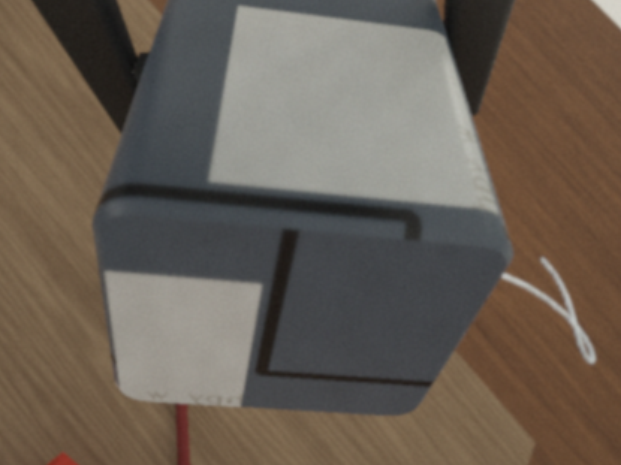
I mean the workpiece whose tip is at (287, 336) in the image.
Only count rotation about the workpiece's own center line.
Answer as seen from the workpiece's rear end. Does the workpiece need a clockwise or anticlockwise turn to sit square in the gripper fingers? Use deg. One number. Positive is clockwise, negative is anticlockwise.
14.5
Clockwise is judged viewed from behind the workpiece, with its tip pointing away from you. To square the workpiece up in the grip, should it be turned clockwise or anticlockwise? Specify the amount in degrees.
14.5° clockwise
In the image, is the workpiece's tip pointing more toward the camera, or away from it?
toward
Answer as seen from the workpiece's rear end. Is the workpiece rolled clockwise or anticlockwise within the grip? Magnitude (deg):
14.5° anticlockwise
